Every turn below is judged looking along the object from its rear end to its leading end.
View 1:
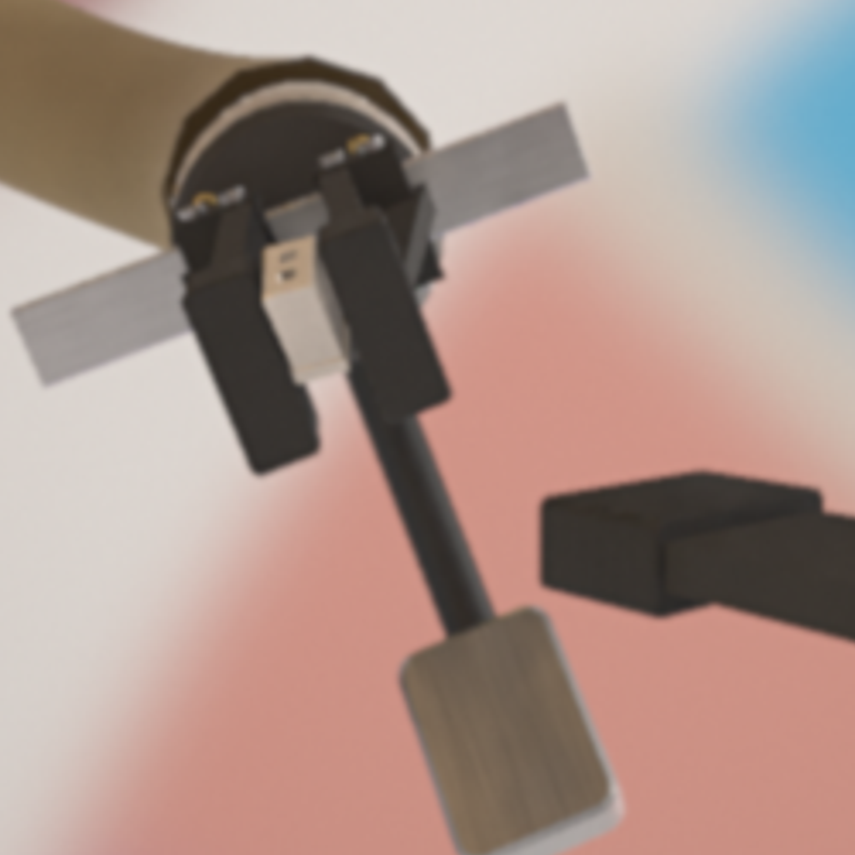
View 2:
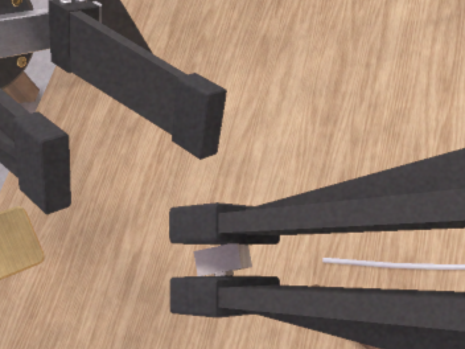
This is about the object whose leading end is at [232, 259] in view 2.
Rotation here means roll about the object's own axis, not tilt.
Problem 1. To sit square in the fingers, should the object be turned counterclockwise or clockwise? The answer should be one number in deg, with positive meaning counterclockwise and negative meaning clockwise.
-11
